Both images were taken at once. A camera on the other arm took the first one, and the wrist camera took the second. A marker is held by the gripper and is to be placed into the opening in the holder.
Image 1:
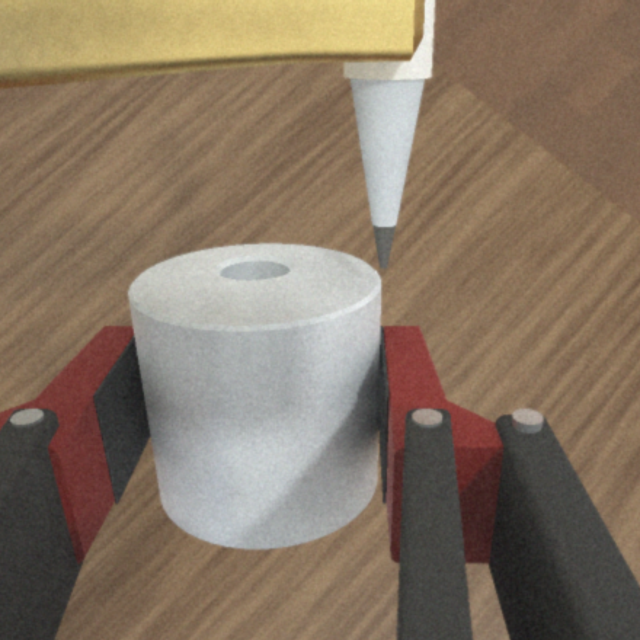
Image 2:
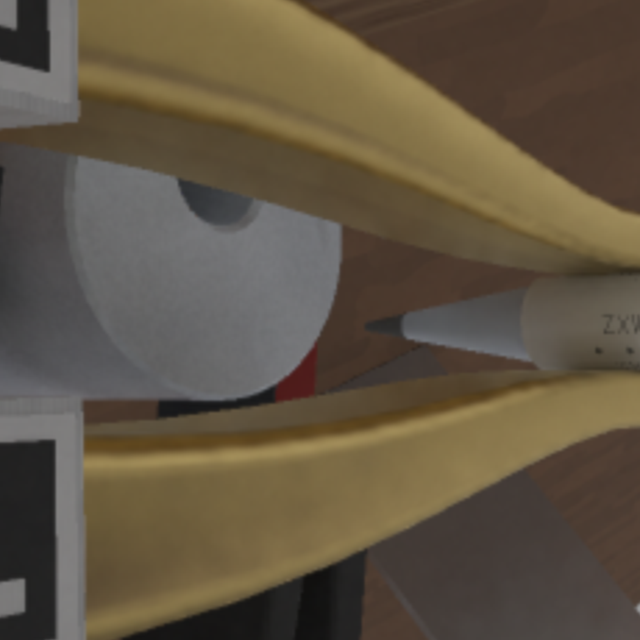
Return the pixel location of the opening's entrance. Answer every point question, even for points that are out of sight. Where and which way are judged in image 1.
(254, 267)

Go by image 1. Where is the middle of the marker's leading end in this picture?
(383, 267)

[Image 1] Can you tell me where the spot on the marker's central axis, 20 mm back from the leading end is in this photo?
(385, 151)

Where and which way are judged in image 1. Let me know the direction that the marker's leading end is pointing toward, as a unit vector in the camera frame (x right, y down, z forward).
[0.00, 0.89, 0.45]

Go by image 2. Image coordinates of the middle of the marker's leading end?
(367, 326)

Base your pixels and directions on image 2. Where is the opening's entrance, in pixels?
(222, 173)

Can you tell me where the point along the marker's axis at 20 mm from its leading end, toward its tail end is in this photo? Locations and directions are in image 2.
(479, 324)

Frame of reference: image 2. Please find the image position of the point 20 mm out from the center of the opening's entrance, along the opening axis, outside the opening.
(343, 165)

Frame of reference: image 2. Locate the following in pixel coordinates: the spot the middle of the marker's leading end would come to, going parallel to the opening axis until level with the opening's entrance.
(337, 327)

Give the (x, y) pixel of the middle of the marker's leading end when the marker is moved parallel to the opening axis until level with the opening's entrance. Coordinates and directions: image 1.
(382, 296)

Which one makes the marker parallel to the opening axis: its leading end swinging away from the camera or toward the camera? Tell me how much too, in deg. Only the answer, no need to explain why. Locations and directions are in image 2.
0°

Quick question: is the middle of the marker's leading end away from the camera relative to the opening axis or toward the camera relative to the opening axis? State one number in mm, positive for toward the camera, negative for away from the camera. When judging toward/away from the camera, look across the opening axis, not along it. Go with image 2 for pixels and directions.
-20.4

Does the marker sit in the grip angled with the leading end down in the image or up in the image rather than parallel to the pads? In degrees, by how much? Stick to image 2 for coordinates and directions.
0°
